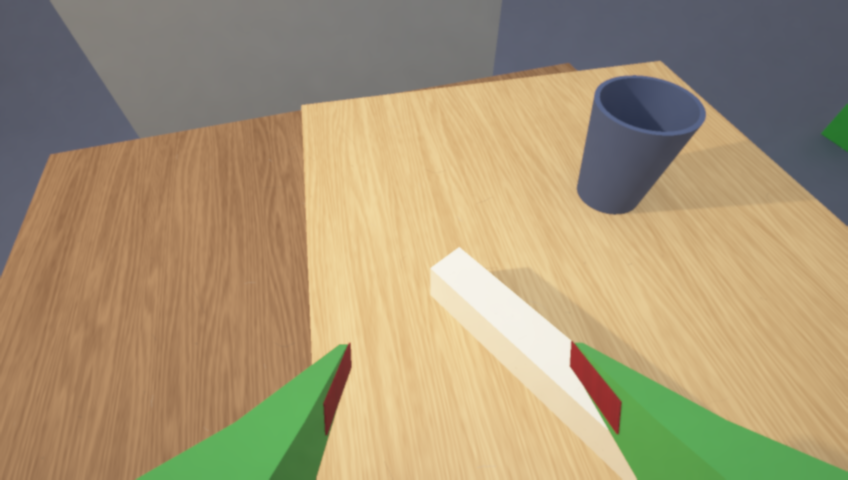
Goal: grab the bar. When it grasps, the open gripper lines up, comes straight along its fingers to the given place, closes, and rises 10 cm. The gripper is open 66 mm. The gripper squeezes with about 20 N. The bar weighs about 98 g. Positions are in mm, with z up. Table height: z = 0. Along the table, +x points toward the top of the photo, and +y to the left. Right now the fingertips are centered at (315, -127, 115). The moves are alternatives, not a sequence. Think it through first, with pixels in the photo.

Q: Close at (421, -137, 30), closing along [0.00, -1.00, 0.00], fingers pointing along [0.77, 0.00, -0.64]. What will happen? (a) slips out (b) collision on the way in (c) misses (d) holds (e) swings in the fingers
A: Open fingertips: (405, 250) and (512, 249)
Their height above the table: 30 mm
Way in: clear.
The fingers overlap it by 5 mm from their tips.
They meet a corner or a slope.
That's too steep for friction to hold.
Answer: a

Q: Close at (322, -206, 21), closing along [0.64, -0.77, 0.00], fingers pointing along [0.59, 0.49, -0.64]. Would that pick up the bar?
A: Open fingertips: (568, 469) and (649, 378)
Their height above the table: 21 mm
Way in: clear.
The fingers overlap it by 20 mm from their tips.
Width at the pads: 23 mm
Once gripped, the pads press on it head-on.
Weight: about 98 g
Center of mass: (538, 355)
The pads can hold that.
Answer: Yes
